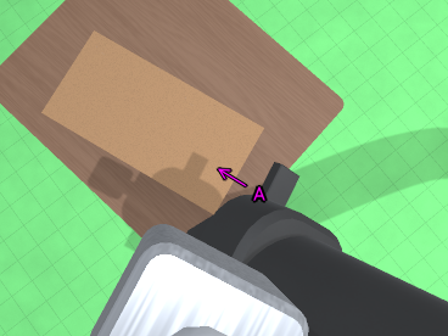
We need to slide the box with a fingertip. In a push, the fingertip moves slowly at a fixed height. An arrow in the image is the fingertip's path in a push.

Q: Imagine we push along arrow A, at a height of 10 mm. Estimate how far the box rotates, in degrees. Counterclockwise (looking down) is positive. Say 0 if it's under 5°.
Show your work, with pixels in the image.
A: The push goes from [245, 185] to [219, 169].
In the image, it goes mostly left.
The center of mass is at [157, 128]. Projected to the push's height, it's at [161, 134].
The push's line passes through the center of mass.
Pushing left, through the center of mass, slides it with almost no turn.
Answer: 0
